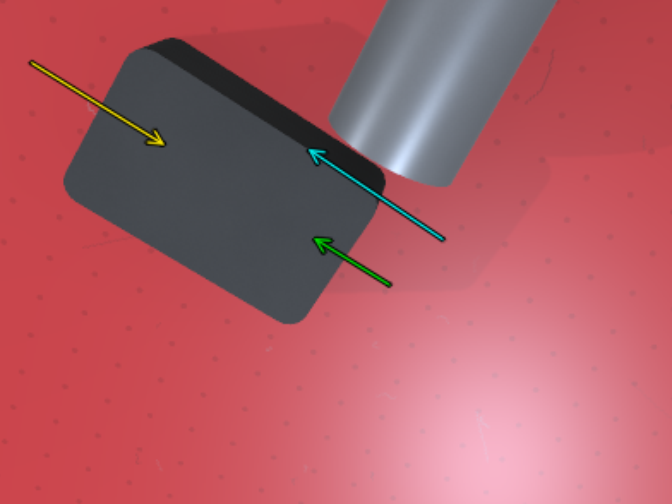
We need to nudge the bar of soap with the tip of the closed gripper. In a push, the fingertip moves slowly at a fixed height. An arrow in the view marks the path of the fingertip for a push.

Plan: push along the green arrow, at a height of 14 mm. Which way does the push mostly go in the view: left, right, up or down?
left

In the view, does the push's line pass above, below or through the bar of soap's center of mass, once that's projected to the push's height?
Through it

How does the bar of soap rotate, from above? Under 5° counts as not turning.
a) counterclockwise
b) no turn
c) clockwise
b
